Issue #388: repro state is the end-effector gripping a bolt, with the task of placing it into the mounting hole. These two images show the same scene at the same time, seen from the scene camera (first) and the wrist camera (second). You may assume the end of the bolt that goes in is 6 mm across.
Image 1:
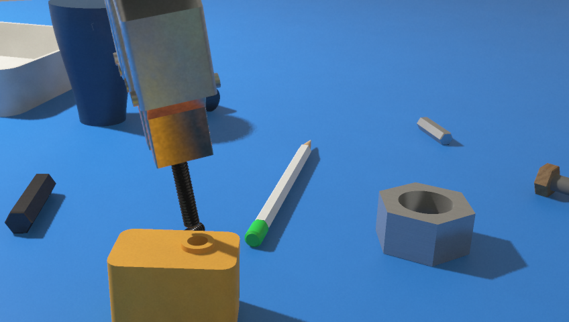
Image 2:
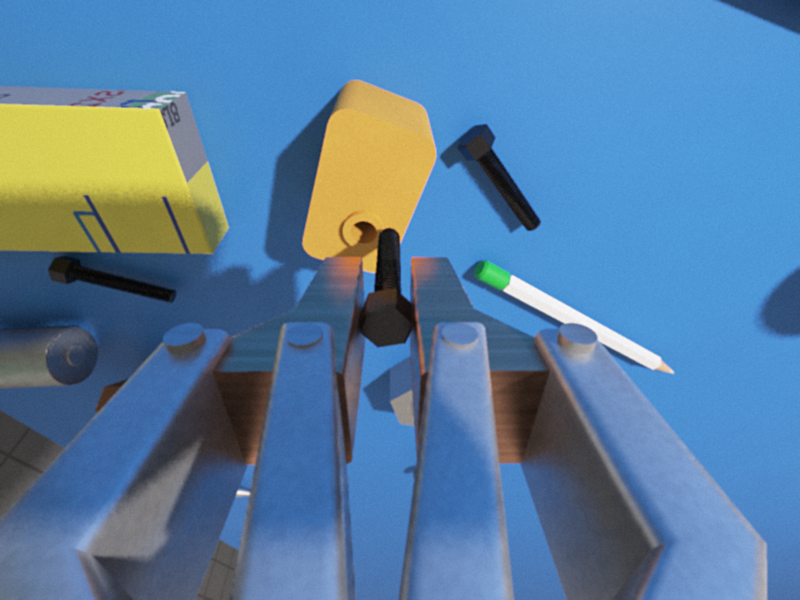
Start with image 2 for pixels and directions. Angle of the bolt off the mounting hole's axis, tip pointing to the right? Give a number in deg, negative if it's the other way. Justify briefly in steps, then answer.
Tip at [389, 237]
30 mm back along its center line: [387, 294]
If it were straight, that would be at [388, 312]
The difference has a component of 2.9 px to the left
At about 4.7 px/mm, that's 2.9 / 4.7 = 0.6 mm
Its back end leans asin(0.6 / 30) = 1° that way, so its tip points to the right
So: +1
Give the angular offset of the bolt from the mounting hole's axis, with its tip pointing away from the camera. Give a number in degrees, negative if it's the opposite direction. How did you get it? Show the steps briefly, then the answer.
Tip at [389, 237]
30 mm back along its center line: [387, 294]
If it were straight, that would be at [388, 312]
The difference has a component of 17.0 px nearer to the camera
At about 3.45 px/mm, that's 17.0 / 3.45 = 4.9 mm
Its back end leans asin(4.9 / 30) = 9° that way, so its tip points further from the camera
So: +9
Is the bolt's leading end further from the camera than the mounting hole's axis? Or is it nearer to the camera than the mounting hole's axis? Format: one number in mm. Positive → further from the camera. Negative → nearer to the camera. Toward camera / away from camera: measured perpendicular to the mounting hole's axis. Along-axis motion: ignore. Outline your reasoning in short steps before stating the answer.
Image 2: tip at [389, 237], mounting hole at [363, 232]
Image 1: tip at [191, 224], mounting hole at [197, 240]
Let g be the gap along the axis, d the offset away from image 2's camera, and s the offset to the right in image 2
s ≈ 7.1 mm
In image 2 it looks 0.4 mm out along the axis: 0.53 g + 0.84 d - 0.05 s = 0.4
In image 1 it looks 6.1 mm out along the axis: 0.88 g + 0.06 d + 0.47 s = 6.1
Solving: g = 3.2 mm, d = -1.1 mm
So: -1.1
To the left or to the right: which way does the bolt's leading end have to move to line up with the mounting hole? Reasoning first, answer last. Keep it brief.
Tip at [389, 237], mounting hole at [363, 232]
Gap along the axis ≈ 3.2 mm
Pushed straight in, it lands at [389, 230]
Its miss has a component of 25.2 px to the right
Scale that way ≈ 3.54 px/mm
Offset = 25.2 / 3.54 = 7.1 mm
So: Left
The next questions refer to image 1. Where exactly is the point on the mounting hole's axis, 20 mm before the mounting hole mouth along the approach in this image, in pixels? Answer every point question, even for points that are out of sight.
[196, 189]
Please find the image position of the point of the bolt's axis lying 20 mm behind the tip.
[181, 175]
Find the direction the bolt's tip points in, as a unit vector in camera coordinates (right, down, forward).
[0.13, 0.89, 0.43]
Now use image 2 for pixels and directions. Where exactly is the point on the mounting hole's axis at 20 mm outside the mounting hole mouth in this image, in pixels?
[359, 276]
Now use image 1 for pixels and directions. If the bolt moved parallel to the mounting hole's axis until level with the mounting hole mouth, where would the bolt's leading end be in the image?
[192, 231]
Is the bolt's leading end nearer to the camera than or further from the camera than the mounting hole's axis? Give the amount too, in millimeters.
Further, 7.0 mm
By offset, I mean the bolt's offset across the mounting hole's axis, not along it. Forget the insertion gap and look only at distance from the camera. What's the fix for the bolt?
Move it toward the camera.
